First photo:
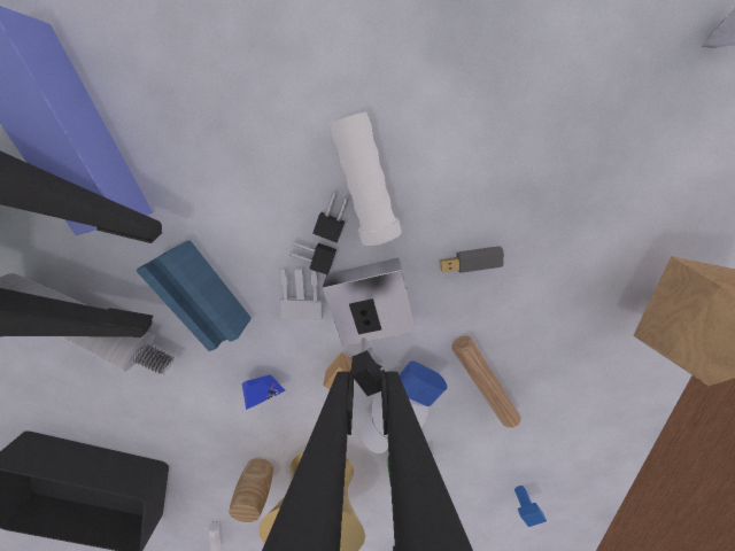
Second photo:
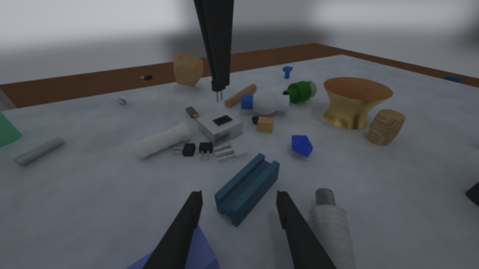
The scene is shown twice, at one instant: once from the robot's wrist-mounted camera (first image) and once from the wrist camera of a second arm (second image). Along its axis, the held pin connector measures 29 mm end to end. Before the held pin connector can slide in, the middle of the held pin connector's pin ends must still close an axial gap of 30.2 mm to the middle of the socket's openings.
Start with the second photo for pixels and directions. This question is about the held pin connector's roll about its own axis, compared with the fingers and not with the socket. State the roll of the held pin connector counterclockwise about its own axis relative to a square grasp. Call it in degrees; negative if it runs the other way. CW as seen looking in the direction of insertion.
28

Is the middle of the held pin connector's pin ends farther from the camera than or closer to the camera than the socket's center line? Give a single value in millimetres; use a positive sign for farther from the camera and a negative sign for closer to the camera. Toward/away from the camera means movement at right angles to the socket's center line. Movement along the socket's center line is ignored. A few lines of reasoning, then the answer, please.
The second photo: leading end at [219, 100], socket at [222, 119]
The first photo: leading end at [367, 344], socket at [365, 318]
Let g be the gap along the axis, d the offset away from the second photo's camera, and s the offset to the right in the second photo
s ≈ -1.3 mm
In the second photo it looks 26.5 mm out along the axis: 0.85 g + 0.52 d = 26.5
In the first photo it looks 1.6 mm across the axis (right is positive): 0.98 d - 0.22 s = 1.6
Solving: g = 30.4 mm, d = 1.3 mm
Answer: 1.3

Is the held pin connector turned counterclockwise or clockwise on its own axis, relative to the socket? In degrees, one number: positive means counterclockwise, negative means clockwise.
14

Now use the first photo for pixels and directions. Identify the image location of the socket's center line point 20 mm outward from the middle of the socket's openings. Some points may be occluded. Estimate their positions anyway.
[364, 335]

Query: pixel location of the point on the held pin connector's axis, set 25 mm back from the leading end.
[367, 377]

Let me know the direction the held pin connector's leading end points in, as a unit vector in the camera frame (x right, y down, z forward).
[0.00, -0.45, 0.89]

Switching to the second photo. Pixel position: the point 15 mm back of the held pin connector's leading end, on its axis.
[219, 90]

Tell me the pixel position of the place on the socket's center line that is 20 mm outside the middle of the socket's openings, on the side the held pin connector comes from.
[221, 107]

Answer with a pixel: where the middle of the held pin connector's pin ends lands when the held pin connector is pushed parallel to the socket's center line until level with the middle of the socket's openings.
[221, 119]

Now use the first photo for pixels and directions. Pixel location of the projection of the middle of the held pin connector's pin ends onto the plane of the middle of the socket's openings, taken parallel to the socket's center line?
[367, 316]
